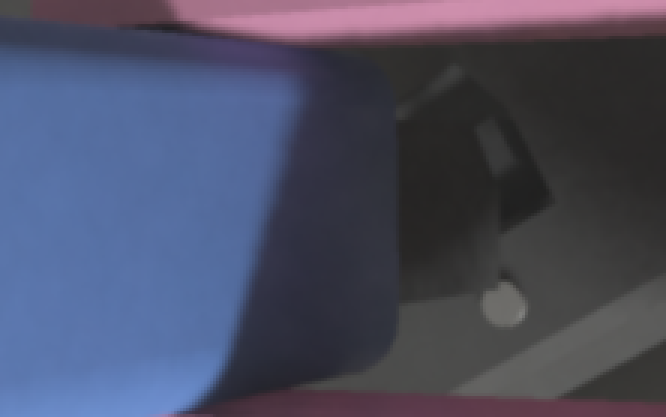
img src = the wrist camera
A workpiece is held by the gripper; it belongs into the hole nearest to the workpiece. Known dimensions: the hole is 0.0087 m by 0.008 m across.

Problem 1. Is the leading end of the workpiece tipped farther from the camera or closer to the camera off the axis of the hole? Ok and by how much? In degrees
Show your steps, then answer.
If it were straight, the workpiece would be seen about 27° from end-on
It's seen about 26° from end-on
Its rear end leans 27 - 26 = 1° closer to the camera, so its leading end points farther from the camera
So: Farther, 1°

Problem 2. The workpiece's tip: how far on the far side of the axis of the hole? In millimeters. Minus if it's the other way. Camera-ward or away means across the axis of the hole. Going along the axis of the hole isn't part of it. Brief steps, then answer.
Leading end at [418, 205], hole at [440, 172]
Gap along the axis ≈ 2.9 mm
Pushed straight in, it lands at [447, 205]
Its miss has a component of 6.7 px closer to the camera
Scale that way ≈ 19.54 px/mm
Offset = 6.7 / 19.54 = 0.3 mm
So: -0.3

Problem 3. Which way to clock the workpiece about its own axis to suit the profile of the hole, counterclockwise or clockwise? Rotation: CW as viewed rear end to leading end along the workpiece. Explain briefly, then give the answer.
Across its leading end, its midline runs from [417, 123] to [419, 287]
Matched to the hole, that would run from [382, 134] to [454, 278]
So it's rolled about 29° clockwise
So: Counterclockwise

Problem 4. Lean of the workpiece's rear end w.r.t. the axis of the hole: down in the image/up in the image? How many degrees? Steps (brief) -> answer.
Leading end at [418, 205]
20 mm back along its center line: [170, 218]
If it were straight, that would be at [157, 212]
The difference has a component of 6.2 px down in the image
At about 28.25 px/mm, that's 6.2 / 28.25 = 0.2 mm
Its rear end leans asin(0.2 / 20) = 1° that way, so its leading end points up in the image
So: Down, 1°
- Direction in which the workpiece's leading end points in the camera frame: [0.50, -0.03, 0.86]
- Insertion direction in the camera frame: [0.53, -0.02, 0.85]
